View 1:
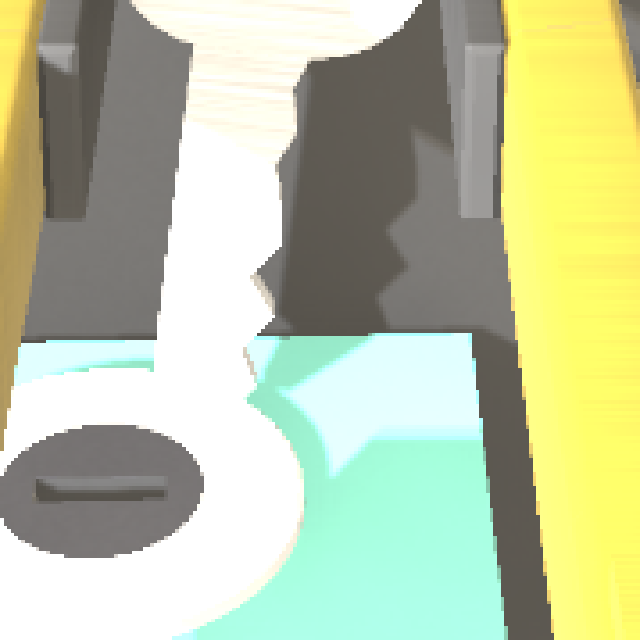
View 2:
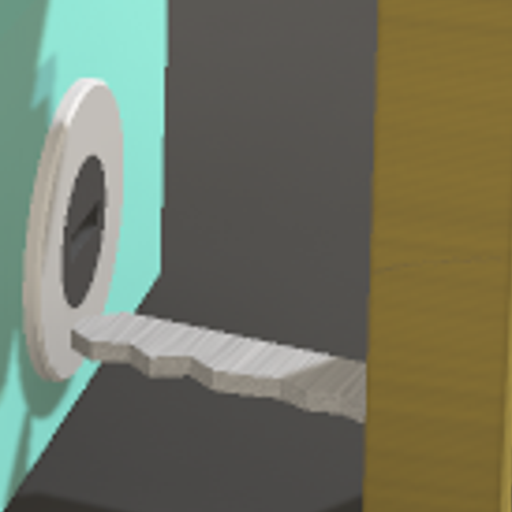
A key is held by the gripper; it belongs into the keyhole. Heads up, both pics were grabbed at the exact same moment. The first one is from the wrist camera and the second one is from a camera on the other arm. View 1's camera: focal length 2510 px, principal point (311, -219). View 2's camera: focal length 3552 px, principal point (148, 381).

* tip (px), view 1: (209, 407)
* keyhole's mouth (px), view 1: (99, 489)
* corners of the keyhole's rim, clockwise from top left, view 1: (35, 478), (166, 475), (165, 499), (31, 502)
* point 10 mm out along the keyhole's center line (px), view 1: (92, 372)
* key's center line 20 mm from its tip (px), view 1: (240, 174)
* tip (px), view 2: (76, 332)
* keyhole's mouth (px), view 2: (83, 231)
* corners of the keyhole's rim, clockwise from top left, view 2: (97, 200), (97, 225), (69, 263), (70, 238)
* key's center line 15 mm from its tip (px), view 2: (224, 364)
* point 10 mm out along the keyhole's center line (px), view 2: (185, 244)
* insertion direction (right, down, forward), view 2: [-0.96, -0.14, 0.23]
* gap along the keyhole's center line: 2 mm
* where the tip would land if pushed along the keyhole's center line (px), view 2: (60, 330)
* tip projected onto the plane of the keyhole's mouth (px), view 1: (209, 425)
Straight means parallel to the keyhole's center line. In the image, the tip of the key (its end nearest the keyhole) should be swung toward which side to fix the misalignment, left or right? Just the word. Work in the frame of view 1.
right
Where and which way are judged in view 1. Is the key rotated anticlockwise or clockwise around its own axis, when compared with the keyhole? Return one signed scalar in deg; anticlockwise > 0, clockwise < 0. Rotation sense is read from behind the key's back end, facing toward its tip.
-1
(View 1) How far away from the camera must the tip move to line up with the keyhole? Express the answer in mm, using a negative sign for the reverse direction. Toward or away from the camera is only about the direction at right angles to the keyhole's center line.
-6
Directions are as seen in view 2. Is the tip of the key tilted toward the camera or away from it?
away
